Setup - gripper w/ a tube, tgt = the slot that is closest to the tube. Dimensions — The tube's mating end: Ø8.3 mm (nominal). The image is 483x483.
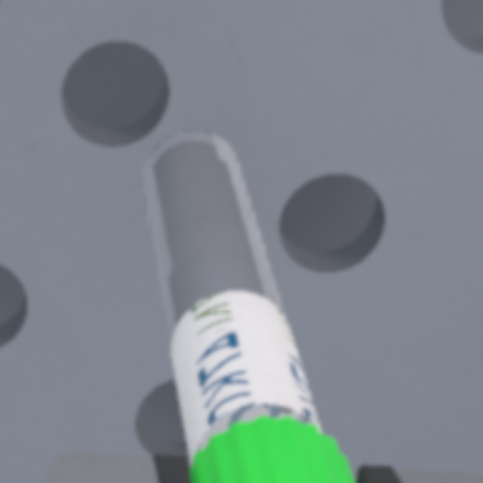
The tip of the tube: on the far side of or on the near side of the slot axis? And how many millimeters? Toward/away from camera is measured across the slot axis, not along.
1.5 mm to the far side
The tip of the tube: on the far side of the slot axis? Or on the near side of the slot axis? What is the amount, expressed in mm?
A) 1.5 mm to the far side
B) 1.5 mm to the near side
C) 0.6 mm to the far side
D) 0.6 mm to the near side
A
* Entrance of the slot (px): (115, 94)
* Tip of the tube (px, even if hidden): (189, 173)
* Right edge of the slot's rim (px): (168, 81)
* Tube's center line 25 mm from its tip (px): (218, 291)
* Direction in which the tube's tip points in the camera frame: [0.05, -0.54, 0.84]
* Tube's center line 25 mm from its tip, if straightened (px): (218, 291)
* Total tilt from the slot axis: 0°
